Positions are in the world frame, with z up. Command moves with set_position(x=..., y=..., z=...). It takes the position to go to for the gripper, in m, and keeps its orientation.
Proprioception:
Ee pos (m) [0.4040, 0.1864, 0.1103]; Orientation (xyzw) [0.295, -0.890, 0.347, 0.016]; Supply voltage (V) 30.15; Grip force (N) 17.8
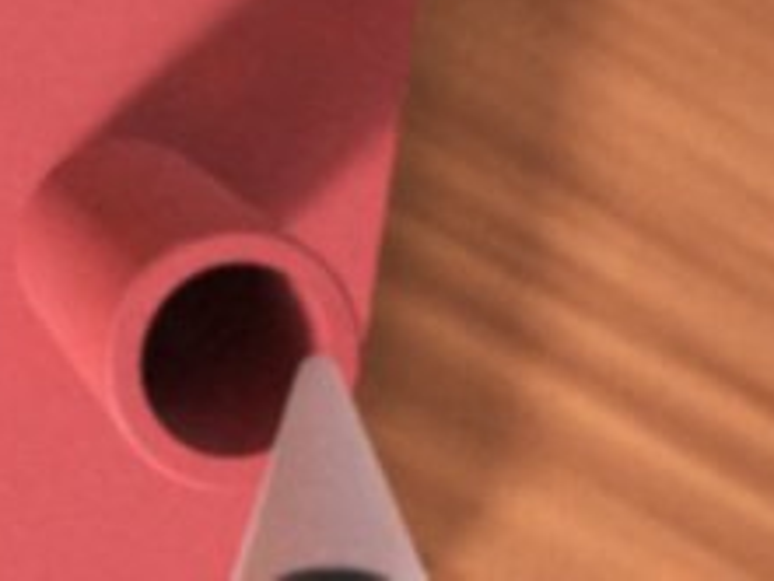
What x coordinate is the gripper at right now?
0.4040
